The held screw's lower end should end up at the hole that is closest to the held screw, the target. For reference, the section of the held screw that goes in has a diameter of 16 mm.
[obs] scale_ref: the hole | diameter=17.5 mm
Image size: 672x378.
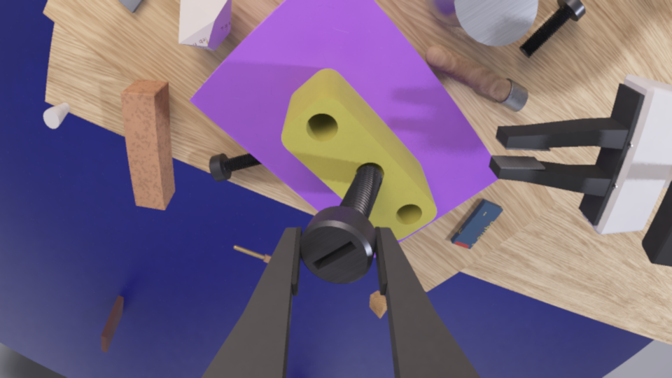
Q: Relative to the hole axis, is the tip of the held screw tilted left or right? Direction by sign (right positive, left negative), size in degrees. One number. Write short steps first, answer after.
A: Tip at [369, 177]
50 mm back along its center line: [351, 217]
If it were straight, that would be at [378, 235]
The difference has a component of 23.2 px left
At about 2.1 px/mm, that's 23.2 / 2.1 = 11.0 mm
Its rear end leans asin(11.0 / 50) = 13° that way, so its tip points right
Answer: 13

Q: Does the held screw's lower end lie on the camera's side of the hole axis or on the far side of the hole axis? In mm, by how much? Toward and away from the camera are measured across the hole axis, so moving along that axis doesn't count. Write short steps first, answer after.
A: Tip at [369, 177], hole at [369, 174]
Gap along the axis ≈ 2.5 mm
Pushed straight in, it lands at [369, 175]
Its miss has a component of 0.4 px away from the camera
Scale that way ≈ 1.39 px/mm
Offset = 0.4 / 1.39 = 0.3 mm
Answer: 0.3 mm to the far side

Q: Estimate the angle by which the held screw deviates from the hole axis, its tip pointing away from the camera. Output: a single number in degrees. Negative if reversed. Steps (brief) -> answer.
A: Tip at [369, 177]
50 mm back along its center line: [351, 217]
If it were straight, that would be at [378, 235]
The difference has a component of 18.6 px towards the camera
At about 1.56 px/mm, that's 18.6 / 1.56 = 11.9 mm
Its rear end leans asin(11.9 / 50) = 14° that way, so its tip points away from the camera
Answer: 14

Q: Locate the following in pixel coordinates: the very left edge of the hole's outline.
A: [355, 176]

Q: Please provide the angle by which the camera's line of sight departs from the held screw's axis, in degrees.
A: 24

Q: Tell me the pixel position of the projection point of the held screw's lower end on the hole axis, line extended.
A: [369, 177]
